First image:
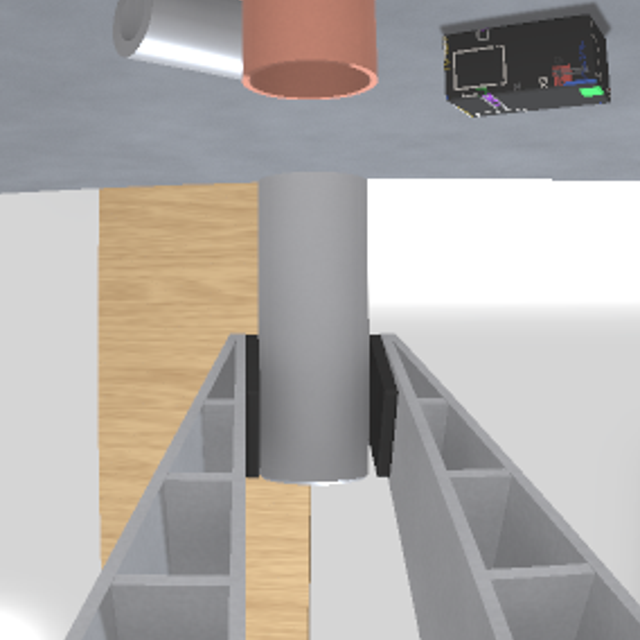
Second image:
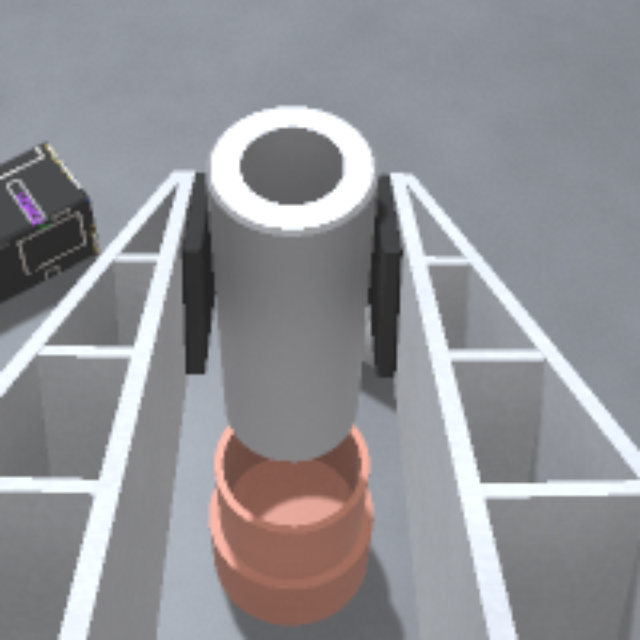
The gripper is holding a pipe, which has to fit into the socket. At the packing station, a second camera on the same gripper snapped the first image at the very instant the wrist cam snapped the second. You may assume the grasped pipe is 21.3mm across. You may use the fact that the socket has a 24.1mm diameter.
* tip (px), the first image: x=312, y=182
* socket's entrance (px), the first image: x=310, y=81
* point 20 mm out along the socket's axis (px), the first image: x=311, y=179
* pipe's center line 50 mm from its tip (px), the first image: x=313, y=441
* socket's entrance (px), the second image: x=292, y=463
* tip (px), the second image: x=291, y=403
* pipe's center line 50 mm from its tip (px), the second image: x=292, y=200
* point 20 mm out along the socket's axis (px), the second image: x=292, y=404
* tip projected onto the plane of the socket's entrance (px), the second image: x=290, y=462
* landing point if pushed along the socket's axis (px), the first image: x=311, y=81
